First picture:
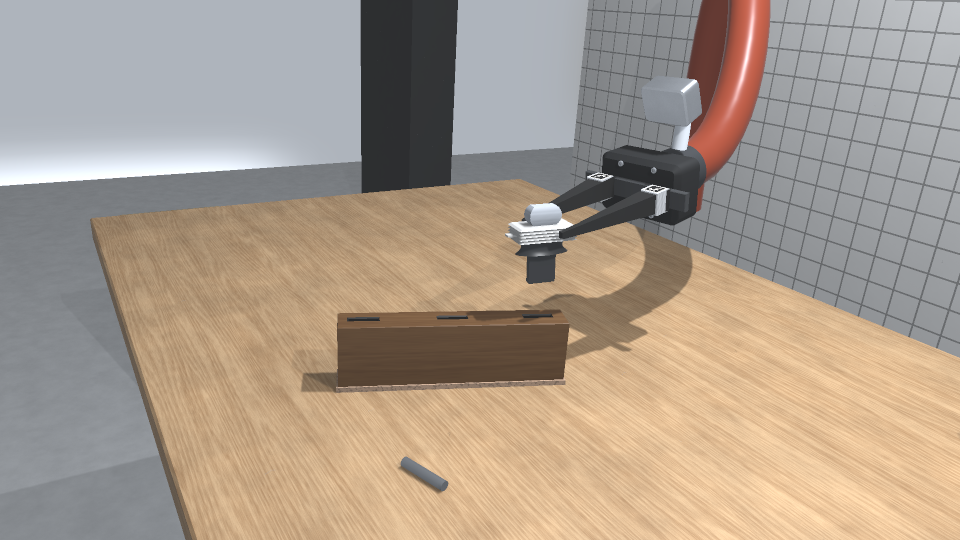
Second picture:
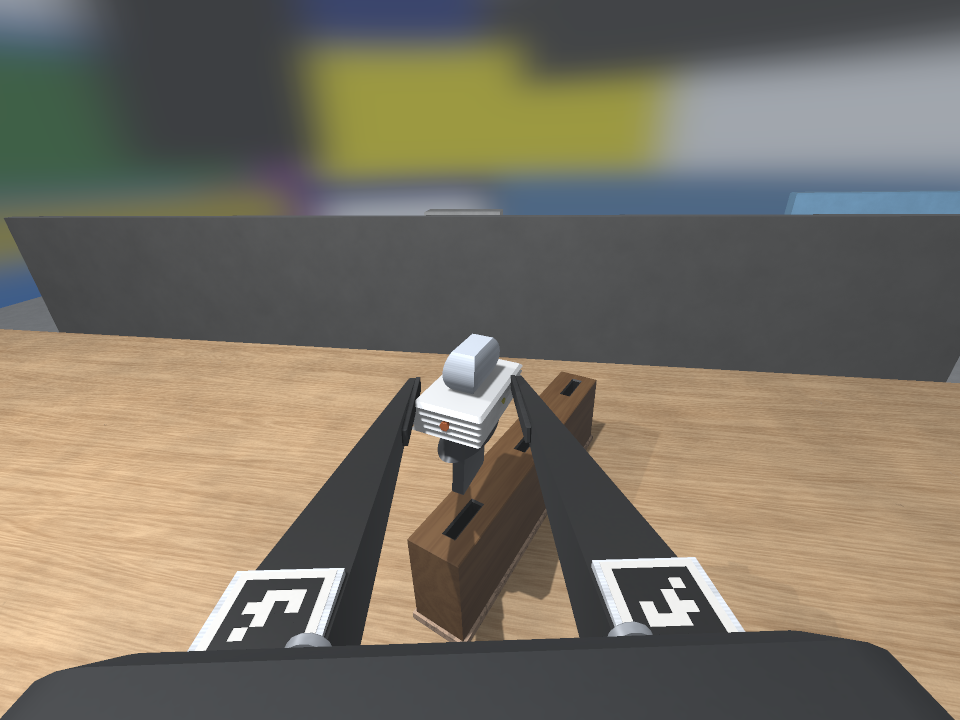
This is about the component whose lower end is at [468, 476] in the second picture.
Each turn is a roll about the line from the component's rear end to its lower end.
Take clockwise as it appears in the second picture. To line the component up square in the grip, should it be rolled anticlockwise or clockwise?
Anticlockwise

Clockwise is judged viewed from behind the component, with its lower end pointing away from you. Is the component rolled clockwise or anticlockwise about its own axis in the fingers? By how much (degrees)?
24° clockwise
